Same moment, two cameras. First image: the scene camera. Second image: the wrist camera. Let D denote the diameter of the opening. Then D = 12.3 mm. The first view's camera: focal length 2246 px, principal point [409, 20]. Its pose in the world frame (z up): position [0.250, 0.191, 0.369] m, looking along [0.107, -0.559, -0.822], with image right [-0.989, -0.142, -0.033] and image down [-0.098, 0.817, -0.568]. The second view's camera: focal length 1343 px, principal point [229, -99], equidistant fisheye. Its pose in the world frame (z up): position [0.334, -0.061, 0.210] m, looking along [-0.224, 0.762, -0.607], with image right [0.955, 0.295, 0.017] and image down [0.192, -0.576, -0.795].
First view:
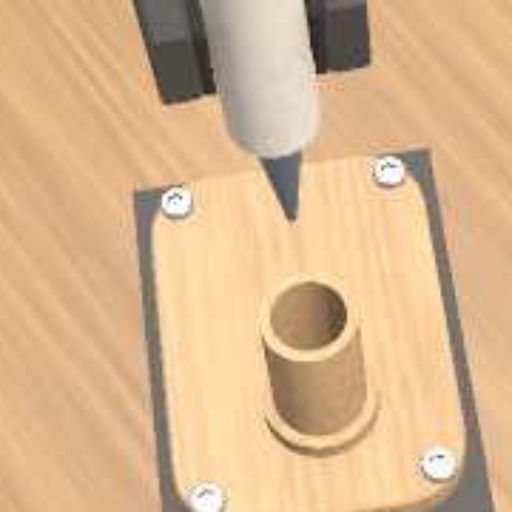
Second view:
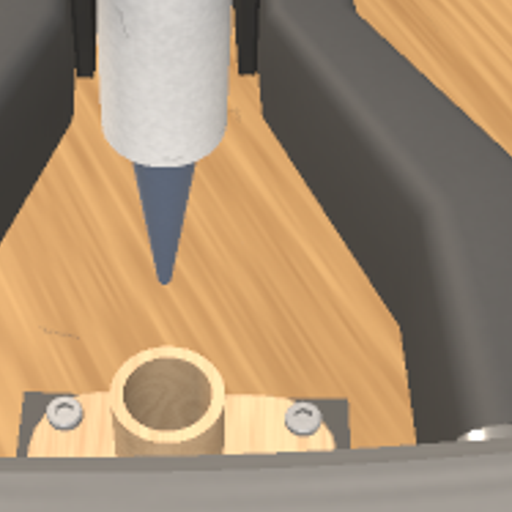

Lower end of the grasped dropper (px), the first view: [291, 217]
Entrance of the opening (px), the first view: [308, 316]
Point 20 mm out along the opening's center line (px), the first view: [299, 255]
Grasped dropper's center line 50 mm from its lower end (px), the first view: [256, 28]
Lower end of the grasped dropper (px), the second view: [164, 279]
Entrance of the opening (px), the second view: [167, 393]
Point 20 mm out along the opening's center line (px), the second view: [164, 312]
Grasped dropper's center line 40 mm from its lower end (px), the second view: [164, 39]
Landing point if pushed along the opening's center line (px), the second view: [168, 403]
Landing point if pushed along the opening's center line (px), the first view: [305, 308]
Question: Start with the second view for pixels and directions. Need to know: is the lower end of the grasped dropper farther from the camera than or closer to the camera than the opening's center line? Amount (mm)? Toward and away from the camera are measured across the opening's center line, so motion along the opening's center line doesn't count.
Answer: Closer, 1.5 mm
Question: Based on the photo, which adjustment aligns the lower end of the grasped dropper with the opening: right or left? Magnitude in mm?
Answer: Left, 0.1 mm
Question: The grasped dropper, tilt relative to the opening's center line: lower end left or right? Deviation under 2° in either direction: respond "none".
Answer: none
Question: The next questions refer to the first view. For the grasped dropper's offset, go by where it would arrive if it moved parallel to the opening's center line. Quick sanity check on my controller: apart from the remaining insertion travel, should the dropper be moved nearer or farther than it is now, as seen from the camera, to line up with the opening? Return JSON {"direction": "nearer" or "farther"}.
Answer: {"direction": "nearer"}
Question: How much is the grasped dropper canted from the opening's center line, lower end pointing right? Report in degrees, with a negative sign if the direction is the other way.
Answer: 1
